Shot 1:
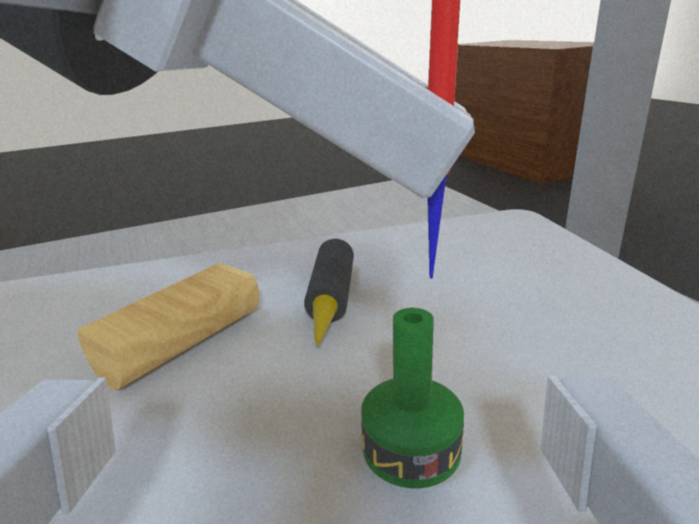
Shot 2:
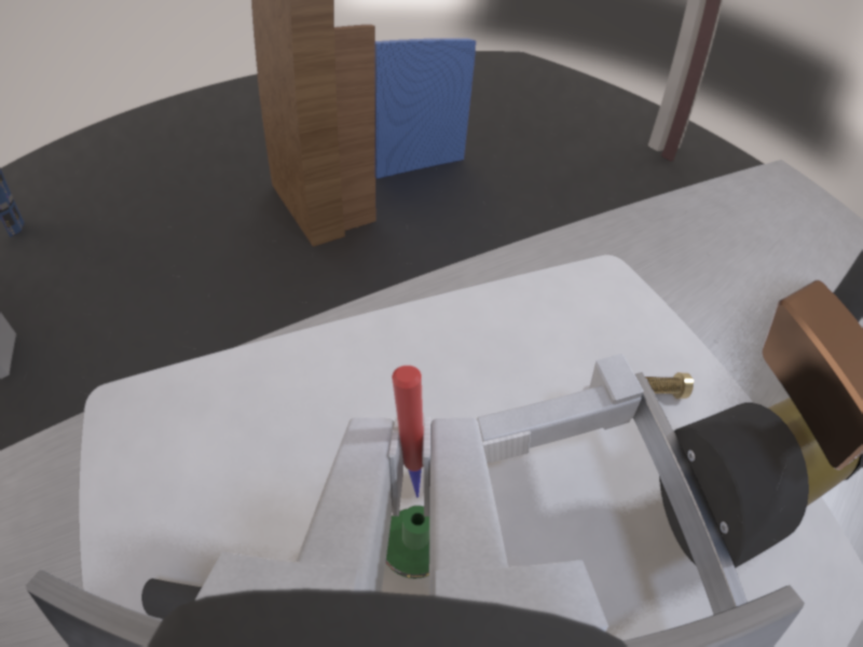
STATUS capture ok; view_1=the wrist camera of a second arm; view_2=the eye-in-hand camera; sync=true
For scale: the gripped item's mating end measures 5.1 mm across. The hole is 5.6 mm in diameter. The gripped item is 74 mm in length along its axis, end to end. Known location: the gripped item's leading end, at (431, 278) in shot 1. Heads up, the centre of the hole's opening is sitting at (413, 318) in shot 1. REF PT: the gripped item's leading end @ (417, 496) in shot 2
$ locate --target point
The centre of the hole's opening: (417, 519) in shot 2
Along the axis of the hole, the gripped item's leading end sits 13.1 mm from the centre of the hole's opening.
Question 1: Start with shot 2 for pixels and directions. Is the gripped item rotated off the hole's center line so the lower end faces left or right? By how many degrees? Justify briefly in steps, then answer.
Lower end at (417, 496)
50 mm back along its center line: (411, 429)
If it were straight, that would be at (423, 433)
The difference has a component of 12.7 px left
At about 3.78 px/mm, that's 12.7 / 3.78 = 3.4 mm
Its back end leans asin(3.4 / 50) = 4° that way, so its lower end points right
So: 4 deg right
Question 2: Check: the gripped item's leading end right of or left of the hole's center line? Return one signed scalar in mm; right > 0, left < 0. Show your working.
Lower end at (417, 496), hole at (417, 519)
Gap along the axis ≈ 13.1 mm
Pushed straight in, it lands at (416, 507)
Its miss has a component of 2.5 px left
Scale that way ≈ 2.56 px/mm
Offset = 2.5 / 2.56 = 1.0 mm
So: -1.0
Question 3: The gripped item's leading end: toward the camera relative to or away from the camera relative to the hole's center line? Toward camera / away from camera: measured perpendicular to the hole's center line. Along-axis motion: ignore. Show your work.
Shot 2: lower end at (417, 496), hole at (417, 519)
Shot 1: lower end at (431, 278), hole at (413, 318)
Let g be the gap along the axis, d the offset away from shot 2's camera, and s the offset to the right in shot 2
s ≈ -1.0 mm
In shot 2 it looks 8.4 mm out along the axis: 0.29 g + 0.96 d + 0.01 s = 8.4
In shot 1 it looks 11.4 mm out along the axis: 0.85 g - 0.06 d - 0.53 s = 11.4
Solving: g = 13.1 mm, d = 4.8 mm
So: away
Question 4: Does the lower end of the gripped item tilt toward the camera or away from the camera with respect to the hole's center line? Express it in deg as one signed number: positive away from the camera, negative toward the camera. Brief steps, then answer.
Lower end at (417, 496)
50 mm back along its center line: (411, 429)
If it were straight, that would be at (423, 433)
The difference has a component of 2.9 px away from the camera
At about 3.28 px/mm, that's 2.9 / 3.28 = 0.9 mm
Its back end leans asin(0.9 / 50) = 1° that way, so its lower end points toward the camera
So: -1
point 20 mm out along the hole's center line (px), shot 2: (419, 503)
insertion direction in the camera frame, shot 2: [-0.06, 0.69, 0.72]
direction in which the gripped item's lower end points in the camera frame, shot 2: [0.01, 0.70, 0.71]
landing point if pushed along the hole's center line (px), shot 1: (429, 317)
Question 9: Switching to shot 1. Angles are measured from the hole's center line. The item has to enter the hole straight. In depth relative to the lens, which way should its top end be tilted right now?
Toward the lens
